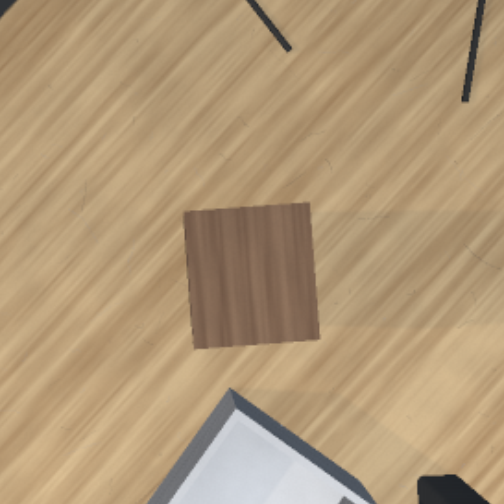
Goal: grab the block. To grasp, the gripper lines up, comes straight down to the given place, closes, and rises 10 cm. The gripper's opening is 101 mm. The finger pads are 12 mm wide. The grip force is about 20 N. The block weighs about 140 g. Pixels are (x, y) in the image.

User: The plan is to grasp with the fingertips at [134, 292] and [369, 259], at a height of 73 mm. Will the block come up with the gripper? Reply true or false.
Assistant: true
